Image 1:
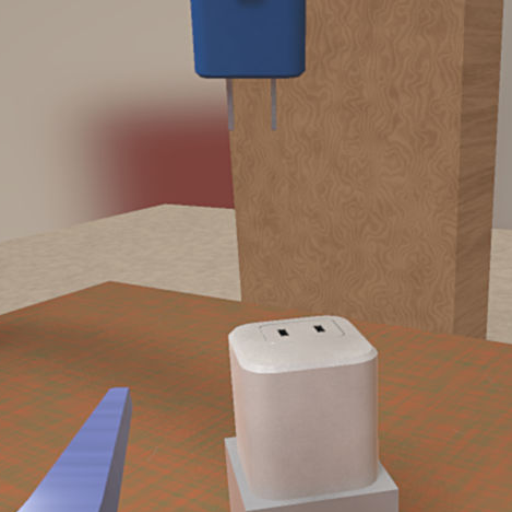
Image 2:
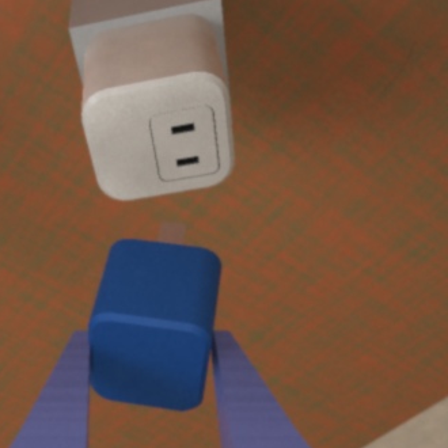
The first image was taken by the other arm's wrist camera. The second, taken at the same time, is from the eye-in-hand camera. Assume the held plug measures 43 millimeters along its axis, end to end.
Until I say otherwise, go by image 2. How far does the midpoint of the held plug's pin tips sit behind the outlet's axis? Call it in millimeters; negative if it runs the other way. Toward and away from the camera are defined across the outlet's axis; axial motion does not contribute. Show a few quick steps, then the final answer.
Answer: Image 2: tip at [172, 243], outlet at [185, 145]
Image 1: tip at [252, 128], outlet at [301, 330]
Let g be the gap along the axis, d the offset away from image 2's camera, and s the offset to the right in image 2
s ≈ -7.0 mm
In image 2 it looks 24.0 mm out along the axis: 0.53 g + 0.85 d + 0.02 s = 24.0
In image 1 it looks 60.7 mm out along the axis: 0.95 g + 0.05 d + 0.3 s = 60.7
Solving: g = 66.8 mm, d = -13.3 mm
Answer: -13.3
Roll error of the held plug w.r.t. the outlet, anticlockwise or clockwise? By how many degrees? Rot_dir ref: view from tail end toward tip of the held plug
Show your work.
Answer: Across its tip, its midline runs from [160, 241] to [184, 244]
Matched to the outlet, that would run from [160, 243] to [184, 242]
So it's rolled about 12° clockwise
Answer: clockwise, 12 degrees
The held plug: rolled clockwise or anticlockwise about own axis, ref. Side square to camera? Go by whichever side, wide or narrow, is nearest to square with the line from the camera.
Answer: anticlockwise
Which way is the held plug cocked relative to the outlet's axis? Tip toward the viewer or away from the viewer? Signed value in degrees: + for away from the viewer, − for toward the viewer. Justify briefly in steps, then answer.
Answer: Tip at [172, 243]
30 mm back along its center line: [155, 326]
If it were straight, that would be at [179, 324]
The difference has a component of 1.1 px away from the viewer
At about 2.99 px/mm, that's 1.1 / 2.99 = 0.4 mm
Its tail end leans asin(0.4 / 30) = 1° that way, so its tip points toward the viewer
Answer: -1
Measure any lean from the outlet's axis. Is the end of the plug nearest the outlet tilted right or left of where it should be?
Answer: right
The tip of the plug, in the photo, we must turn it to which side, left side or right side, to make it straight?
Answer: left
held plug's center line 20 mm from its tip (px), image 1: [250, 56]
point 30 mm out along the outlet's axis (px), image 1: [297, 242]
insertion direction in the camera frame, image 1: [0.05, 0.92, 0.38]
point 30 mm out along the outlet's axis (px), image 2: [192, 197]
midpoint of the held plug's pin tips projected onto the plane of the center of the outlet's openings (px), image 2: [160, 113]
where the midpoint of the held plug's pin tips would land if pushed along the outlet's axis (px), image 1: [265, 340]
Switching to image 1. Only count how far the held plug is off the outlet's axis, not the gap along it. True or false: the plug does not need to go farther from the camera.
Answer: False
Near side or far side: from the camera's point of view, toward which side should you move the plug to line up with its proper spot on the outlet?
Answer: Far side
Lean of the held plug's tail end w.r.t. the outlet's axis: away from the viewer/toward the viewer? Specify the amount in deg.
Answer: toward, 11 degrees
